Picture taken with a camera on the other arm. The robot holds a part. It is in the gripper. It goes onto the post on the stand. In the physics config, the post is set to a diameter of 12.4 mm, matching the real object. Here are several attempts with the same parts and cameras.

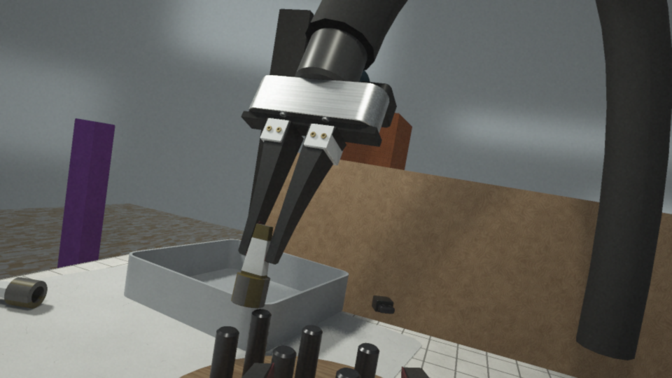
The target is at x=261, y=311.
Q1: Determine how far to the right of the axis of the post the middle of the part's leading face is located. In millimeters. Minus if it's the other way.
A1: -9.6
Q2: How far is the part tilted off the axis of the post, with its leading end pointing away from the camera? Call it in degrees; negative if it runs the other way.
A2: -7
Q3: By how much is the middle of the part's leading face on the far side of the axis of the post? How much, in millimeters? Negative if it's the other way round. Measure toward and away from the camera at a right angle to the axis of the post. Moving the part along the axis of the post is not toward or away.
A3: 7.8
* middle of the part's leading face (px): x=247, y=303

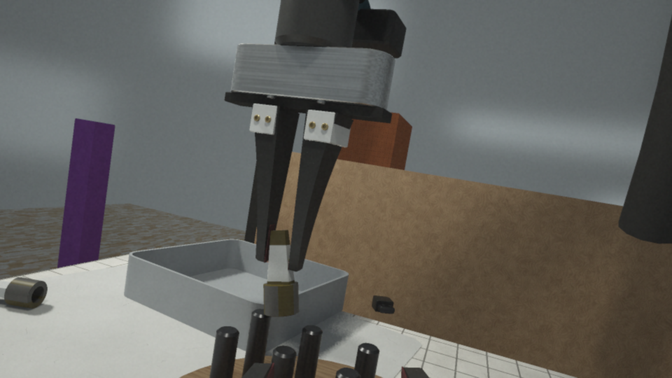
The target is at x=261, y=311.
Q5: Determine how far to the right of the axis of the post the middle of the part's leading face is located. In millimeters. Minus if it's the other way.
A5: 12.2
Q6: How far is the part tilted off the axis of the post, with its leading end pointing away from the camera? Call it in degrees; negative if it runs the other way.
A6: -9
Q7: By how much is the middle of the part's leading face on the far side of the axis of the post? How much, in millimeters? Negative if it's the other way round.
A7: -4.3
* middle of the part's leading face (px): x=281, y=312

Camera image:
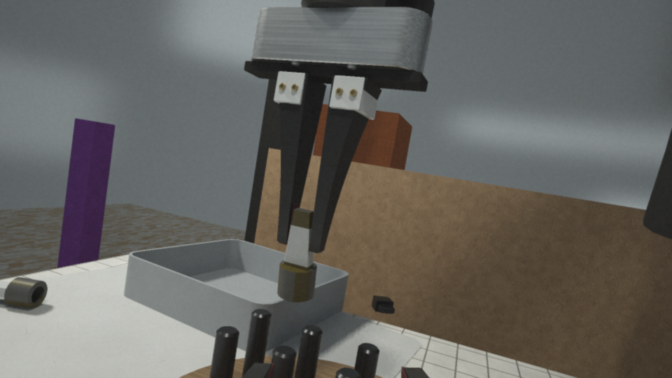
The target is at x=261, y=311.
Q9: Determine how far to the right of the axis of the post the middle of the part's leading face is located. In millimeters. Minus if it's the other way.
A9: 18.4
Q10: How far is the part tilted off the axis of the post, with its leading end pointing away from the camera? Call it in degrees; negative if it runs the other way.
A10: 7
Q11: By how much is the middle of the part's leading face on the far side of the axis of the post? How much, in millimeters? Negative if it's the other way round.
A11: -16.6
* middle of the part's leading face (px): x=295, y=293

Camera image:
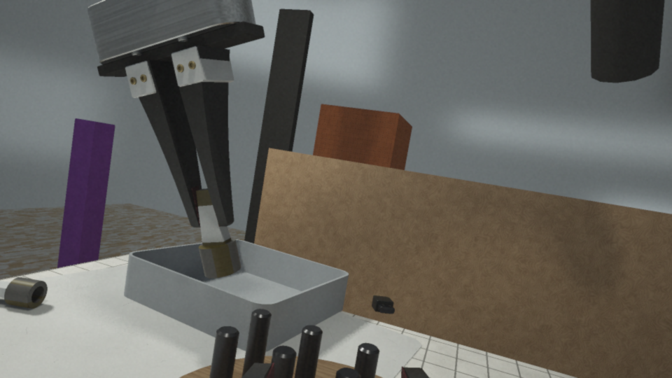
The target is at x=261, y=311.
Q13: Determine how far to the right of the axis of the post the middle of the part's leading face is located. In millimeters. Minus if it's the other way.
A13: -26.9
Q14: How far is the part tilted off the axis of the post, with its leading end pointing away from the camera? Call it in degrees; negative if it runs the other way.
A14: 3
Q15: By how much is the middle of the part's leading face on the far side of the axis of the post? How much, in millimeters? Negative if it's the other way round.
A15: -2.9
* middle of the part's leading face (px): x=223, y=271

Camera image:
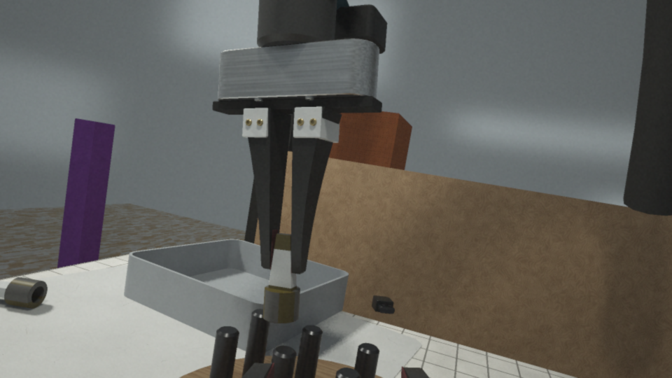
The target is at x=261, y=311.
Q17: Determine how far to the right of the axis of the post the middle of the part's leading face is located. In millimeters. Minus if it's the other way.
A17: 12.1
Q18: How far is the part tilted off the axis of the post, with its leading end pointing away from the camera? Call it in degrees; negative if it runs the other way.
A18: -3
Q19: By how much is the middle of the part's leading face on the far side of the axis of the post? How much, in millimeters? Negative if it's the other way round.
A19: -8.8
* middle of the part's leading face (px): x=280, y=317
